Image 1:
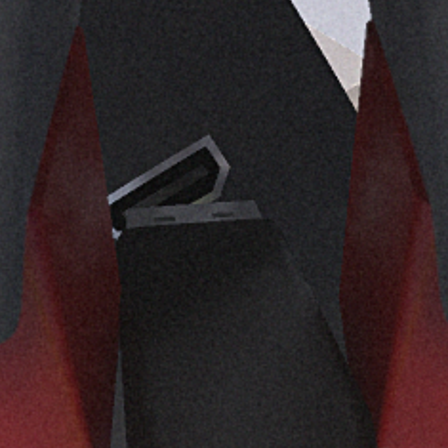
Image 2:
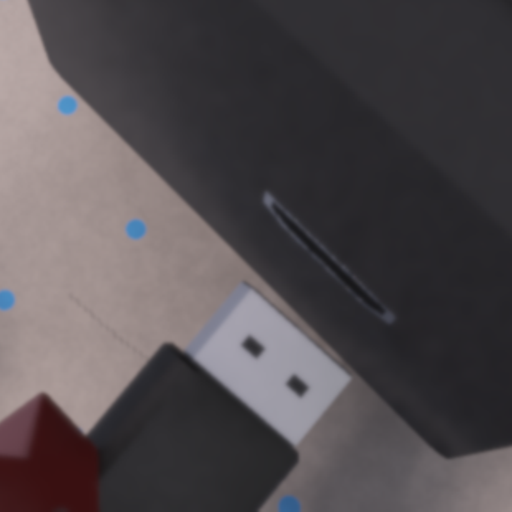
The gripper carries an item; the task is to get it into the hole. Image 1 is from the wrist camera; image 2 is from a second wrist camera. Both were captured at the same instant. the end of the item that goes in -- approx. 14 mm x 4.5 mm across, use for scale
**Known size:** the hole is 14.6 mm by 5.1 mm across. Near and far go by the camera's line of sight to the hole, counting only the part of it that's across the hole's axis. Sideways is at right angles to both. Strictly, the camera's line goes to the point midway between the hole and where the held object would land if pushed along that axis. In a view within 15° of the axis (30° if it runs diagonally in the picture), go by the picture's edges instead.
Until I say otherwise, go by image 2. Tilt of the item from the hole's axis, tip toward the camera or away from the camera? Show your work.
If it were straight, the item would be seen about 82° from end-on
It's seen about 87° from end-on
Its rear end leans 87 - 82 = 5° away from the camera, so its tip points toward the camera
So: Toward

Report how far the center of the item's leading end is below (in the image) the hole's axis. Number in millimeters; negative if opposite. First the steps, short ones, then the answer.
Tip at (294, 325), hole at (326, 259)
Gap along the axis ≈ 6.3 mm
Pushed straight in, it lands at (340, 280)
Its miss has a component of 24.4 px down in the image
Scale that way ≈ 10.66 px/mm
Offset = 24.4 / 10.66 = 2.3 mm
So: 2.3

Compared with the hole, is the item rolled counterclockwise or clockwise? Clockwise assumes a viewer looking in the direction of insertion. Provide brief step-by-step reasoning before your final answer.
Across its tip, its midline runs from (244, 280) to (343, 368)
Matched to the hole, that would run from (238, 277) to (352, 374)
So it's rolled about 30° clockwise
So: Clockwise

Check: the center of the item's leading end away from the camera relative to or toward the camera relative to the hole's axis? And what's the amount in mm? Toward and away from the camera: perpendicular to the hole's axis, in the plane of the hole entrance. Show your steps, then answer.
Image 2: tip at (294, 325), hole at (326, 259)
Image 1: tip at (190, 222), hole at (164, 195)
Let g be the gap along the axis, d the offset away from image 2's camera, and s the offset downward in image 2
s ≈ 2.3 mm
In image 2 it looks 6.7 mm out along the axis: 0.98 g + 0.19 d = 6.7
In image 1 it looks 2.4 mm out along the axis: 0.31 g + 0.72 d - 0.62 s = 2.4
Solving: g = 6.3 mm, d = 2.6 mm
So: 2.6 mm away

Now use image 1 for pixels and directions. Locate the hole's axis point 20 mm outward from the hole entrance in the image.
(152, 258)

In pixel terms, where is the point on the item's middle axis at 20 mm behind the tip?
(211, 300)

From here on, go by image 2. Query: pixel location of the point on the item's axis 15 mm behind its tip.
(194, 445)

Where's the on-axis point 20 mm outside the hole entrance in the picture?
(177, 405)

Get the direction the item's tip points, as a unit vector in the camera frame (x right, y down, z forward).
[0.65, -0.75, 0.08]

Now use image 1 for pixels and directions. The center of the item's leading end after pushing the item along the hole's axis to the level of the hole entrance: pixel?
(192, 204)
